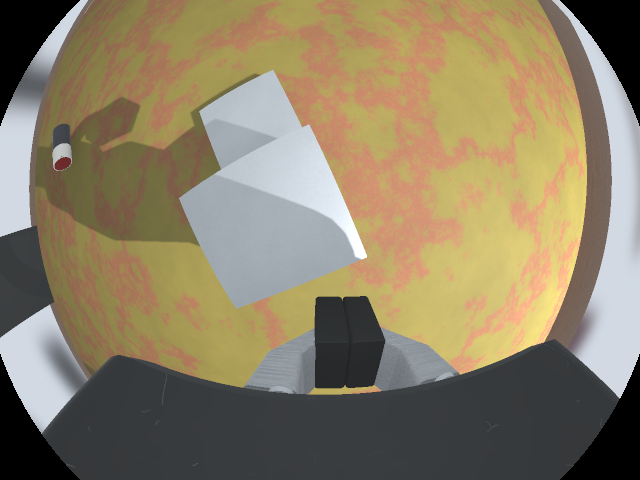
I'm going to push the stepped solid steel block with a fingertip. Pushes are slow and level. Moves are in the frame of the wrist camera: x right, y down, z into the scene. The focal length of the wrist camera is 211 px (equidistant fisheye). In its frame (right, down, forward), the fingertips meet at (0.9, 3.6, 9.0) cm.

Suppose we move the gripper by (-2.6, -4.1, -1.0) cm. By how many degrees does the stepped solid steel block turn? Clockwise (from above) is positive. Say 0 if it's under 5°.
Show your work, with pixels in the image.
The push goes from (340, 319) to (276, 227).
In the image, it goes mostly up.
The center of mass is at (274, 190). Projected to the push's height, it's at (253, 191).
The push's line passes through the center of mass.
Pushing up, through the center of mass, slides it with almost no turn.
Answer: 0
